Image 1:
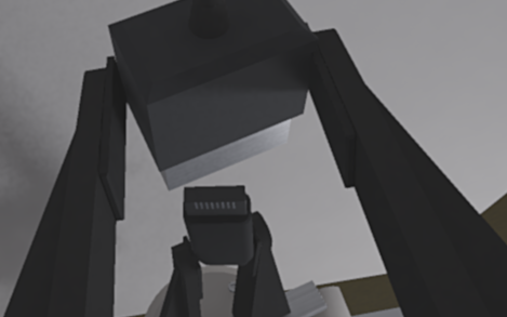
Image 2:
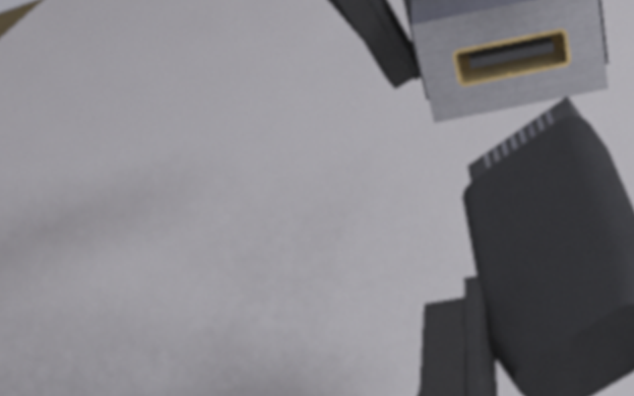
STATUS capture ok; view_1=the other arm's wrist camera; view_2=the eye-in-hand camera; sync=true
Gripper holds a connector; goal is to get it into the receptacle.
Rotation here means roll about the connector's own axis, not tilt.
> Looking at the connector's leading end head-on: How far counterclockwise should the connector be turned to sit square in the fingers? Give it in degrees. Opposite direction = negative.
25
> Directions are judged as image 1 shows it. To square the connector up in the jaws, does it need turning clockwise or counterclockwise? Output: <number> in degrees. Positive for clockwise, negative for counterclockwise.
-25
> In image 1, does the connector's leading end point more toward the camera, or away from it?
Toward
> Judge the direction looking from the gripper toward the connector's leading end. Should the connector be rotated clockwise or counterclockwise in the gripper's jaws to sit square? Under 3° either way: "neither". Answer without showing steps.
Clockwise
